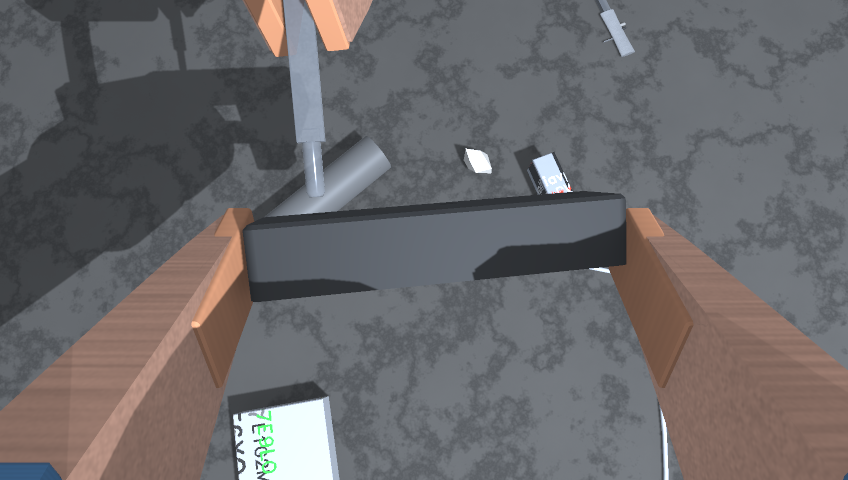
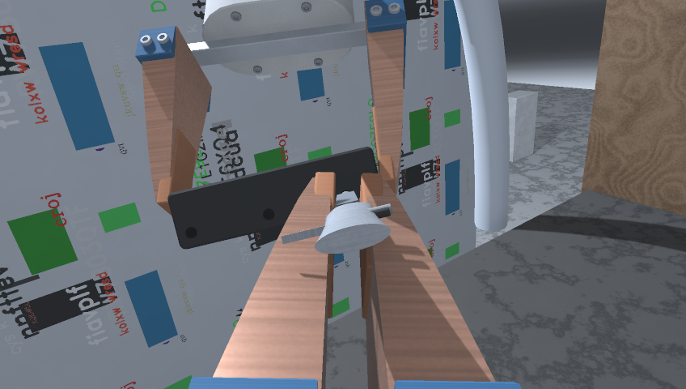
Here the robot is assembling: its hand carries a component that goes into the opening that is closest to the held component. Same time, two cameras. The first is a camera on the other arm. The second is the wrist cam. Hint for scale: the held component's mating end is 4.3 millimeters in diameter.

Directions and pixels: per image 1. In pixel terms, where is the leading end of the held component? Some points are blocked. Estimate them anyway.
(316, 196)
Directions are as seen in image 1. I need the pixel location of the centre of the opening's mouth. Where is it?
(318, 214)
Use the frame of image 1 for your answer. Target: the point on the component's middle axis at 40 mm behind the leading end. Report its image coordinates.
(300, 21)
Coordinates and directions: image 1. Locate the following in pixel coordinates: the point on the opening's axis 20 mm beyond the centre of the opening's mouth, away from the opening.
(309, 129)
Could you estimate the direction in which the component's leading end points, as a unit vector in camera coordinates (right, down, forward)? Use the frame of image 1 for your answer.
[0.06, 0.99, 0.13]
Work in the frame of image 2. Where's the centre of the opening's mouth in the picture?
(346, 196)
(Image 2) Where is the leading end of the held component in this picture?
(346, 196)
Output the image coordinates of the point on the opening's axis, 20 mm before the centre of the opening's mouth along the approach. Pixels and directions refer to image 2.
(347, 199)
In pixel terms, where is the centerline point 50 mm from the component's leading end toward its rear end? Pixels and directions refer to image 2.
(348, 209)
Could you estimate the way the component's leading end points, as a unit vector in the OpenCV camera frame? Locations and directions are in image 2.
[0.00, -0.06, 1.00]
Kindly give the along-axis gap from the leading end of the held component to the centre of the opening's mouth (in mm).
4 mm
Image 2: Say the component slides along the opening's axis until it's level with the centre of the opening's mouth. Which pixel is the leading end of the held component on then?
(346, 195)
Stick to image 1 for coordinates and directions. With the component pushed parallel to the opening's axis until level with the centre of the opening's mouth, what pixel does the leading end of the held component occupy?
(317, 214)
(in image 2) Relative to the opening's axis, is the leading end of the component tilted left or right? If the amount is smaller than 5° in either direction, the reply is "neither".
neither
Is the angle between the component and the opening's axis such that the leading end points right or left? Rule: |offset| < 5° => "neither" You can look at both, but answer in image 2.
neither
